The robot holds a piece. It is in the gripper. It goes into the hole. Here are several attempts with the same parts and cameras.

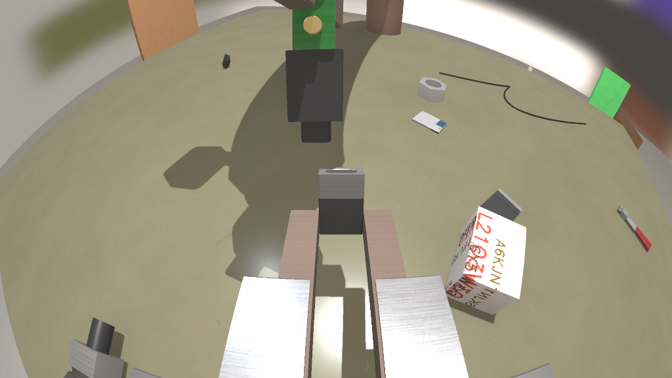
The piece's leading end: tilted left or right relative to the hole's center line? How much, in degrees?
0.0°
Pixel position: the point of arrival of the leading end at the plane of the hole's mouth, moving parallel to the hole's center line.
(316, 170)

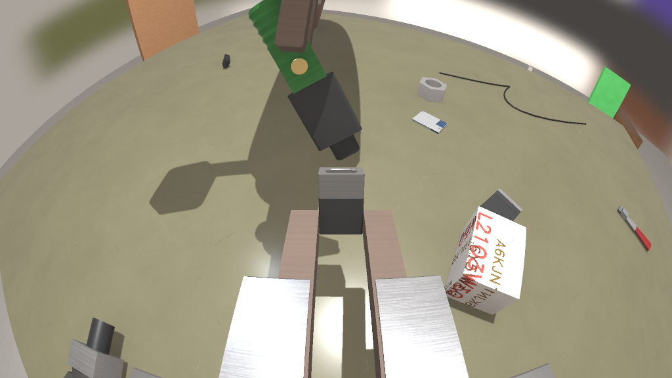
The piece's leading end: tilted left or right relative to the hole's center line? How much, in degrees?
26.5° right
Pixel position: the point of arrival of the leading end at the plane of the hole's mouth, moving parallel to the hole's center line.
(348, 163)

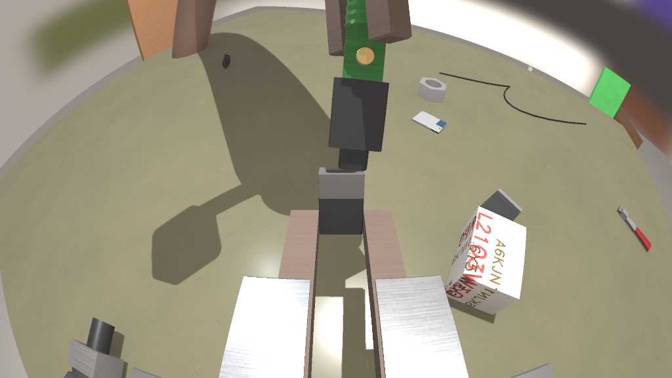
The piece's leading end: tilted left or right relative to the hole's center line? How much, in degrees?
4.8° left
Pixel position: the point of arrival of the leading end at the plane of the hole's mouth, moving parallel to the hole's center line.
(352, 170)

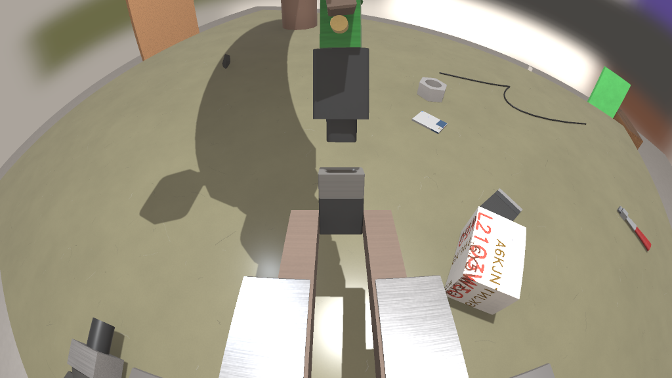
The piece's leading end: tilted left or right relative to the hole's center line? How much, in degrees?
0.0°
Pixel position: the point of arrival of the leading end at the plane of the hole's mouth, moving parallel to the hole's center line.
(341, 171)

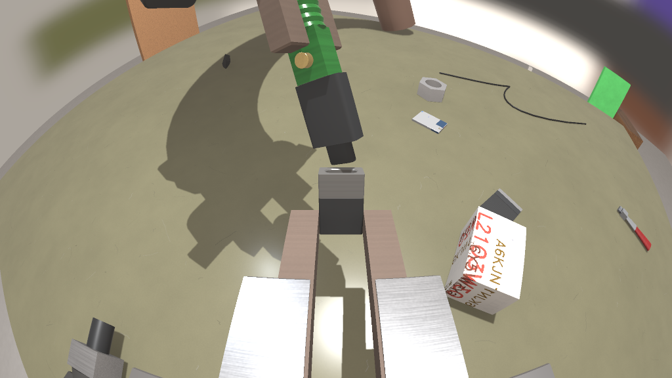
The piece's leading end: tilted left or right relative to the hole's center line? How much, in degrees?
15.4° right
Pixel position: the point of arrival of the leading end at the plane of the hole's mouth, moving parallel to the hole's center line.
(343, 167)

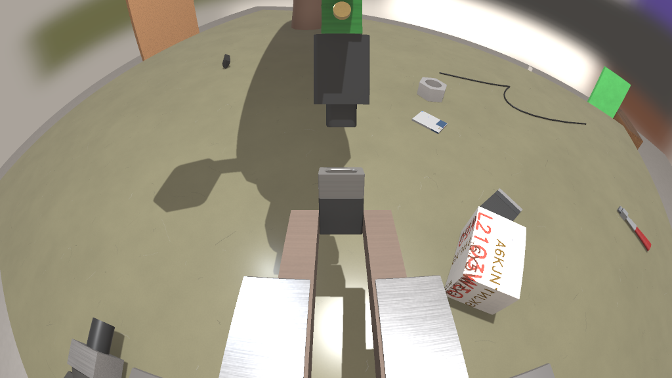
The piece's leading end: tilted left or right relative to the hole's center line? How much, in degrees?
0.0°
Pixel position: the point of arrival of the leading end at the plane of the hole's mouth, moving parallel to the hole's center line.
(341, 170)

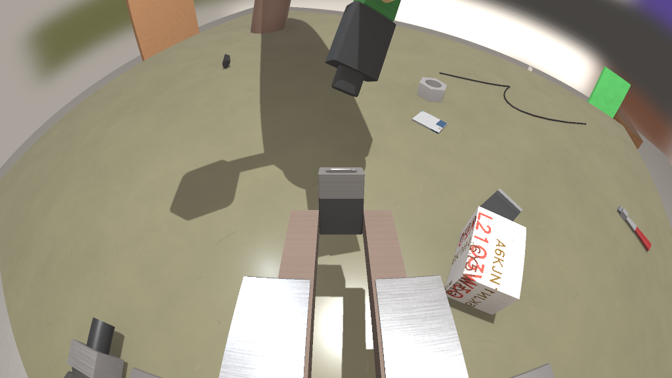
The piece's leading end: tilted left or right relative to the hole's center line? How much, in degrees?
18.0° left
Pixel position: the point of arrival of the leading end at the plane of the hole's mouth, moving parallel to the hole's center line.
(344, 170)

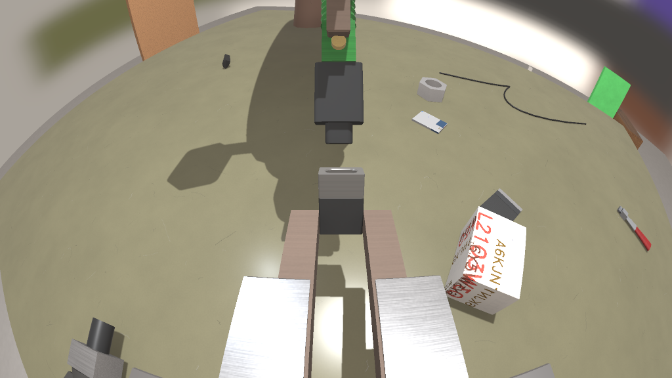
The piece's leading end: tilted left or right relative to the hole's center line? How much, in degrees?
0.4° right
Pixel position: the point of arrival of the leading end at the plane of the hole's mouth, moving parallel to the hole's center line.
(338, 165)
